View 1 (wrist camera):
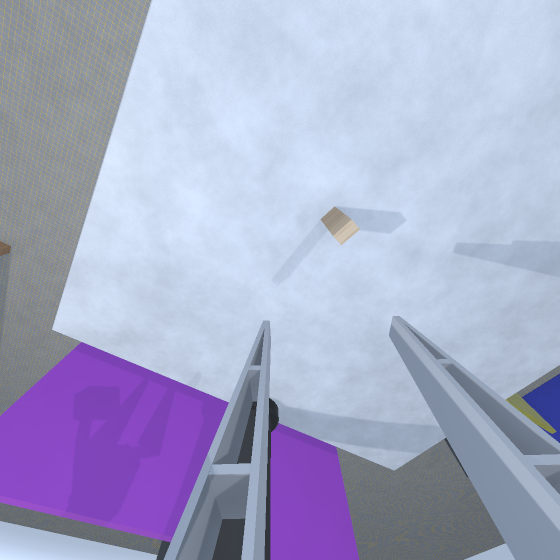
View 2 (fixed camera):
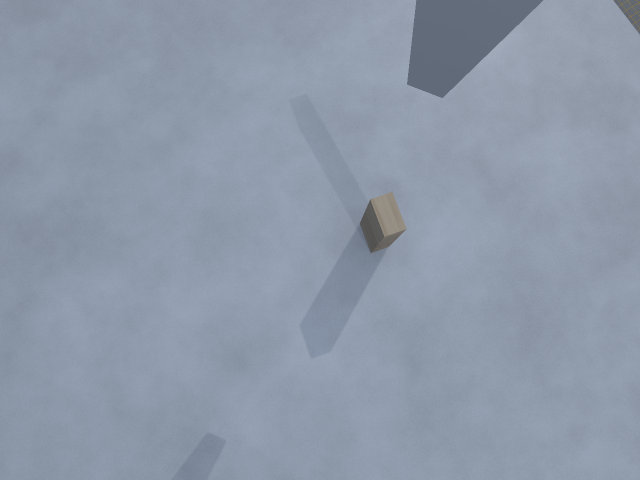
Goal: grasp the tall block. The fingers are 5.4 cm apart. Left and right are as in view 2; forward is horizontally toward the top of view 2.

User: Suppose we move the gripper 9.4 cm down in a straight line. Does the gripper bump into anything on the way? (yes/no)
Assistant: no
